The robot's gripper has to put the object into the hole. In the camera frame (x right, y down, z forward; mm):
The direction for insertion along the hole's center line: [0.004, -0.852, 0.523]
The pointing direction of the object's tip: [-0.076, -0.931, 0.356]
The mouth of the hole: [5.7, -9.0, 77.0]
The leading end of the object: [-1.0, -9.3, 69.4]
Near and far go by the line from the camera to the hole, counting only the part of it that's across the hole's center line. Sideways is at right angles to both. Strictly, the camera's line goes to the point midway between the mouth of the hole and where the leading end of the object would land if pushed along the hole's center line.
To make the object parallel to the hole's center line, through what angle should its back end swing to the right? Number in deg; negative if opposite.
-4
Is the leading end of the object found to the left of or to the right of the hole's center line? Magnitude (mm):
6 mm left
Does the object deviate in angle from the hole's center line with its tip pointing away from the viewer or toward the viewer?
Toward
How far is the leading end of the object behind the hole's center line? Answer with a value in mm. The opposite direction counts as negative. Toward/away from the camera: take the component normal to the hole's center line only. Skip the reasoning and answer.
-7
